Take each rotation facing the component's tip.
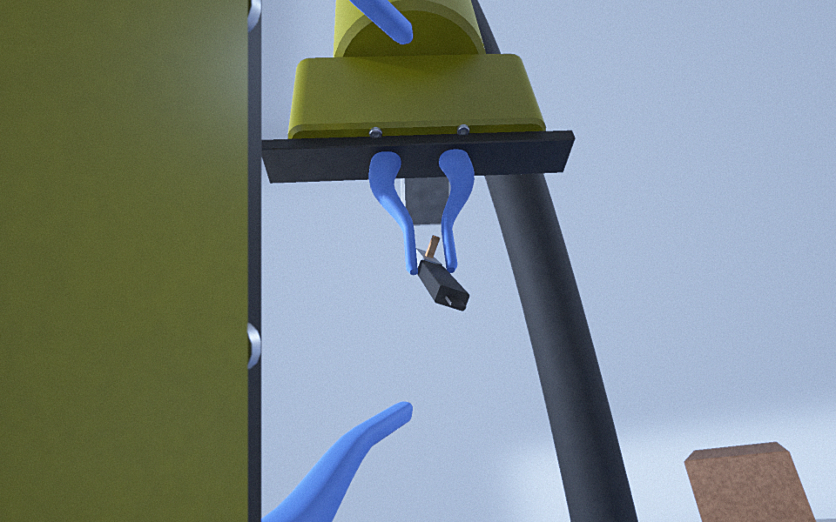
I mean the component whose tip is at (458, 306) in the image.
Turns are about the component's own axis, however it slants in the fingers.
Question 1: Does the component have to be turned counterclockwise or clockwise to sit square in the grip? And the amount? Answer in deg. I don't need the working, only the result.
Counterclockwise, 21.8°
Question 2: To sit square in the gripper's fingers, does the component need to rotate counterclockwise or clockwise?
Counterclockwise
